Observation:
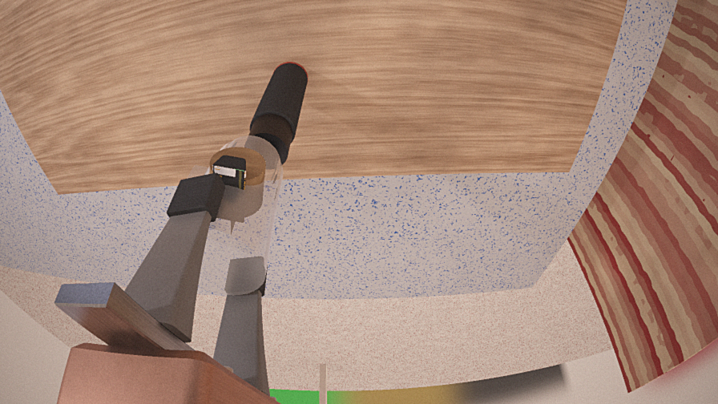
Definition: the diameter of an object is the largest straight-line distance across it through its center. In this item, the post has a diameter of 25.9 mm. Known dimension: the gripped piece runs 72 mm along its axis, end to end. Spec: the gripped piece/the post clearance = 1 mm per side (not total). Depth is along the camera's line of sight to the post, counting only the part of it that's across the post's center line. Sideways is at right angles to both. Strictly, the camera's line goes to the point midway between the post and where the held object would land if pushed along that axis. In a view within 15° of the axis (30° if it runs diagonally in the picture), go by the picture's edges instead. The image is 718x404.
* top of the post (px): (265, 151)
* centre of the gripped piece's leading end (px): (252, 159)
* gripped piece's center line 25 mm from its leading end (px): (241, 188)
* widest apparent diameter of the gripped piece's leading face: 56 px
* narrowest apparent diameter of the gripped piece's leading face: 45 px
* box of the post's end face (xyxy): [244, 133, 288, 169]
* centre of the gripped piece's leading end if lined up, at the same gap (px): (262, 162)
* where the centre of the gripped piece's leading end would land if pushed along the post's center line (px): (256, 149)
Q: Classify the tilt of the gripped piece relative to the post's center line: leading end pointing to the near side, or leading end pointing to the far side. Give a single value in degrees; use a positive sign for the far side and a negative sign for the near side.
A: 3
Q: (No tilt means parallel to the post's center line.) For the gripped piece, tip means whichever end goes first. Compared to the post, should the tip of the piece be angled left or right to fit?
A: Left.
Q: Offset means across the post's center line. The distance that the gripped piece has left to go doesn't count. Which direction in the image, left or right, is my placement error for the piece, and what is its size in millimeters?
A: Left, 6 mm
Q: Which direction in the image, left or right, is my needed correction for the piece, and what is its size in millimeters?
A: Right, 6 mm
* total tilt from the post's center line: 4 deg
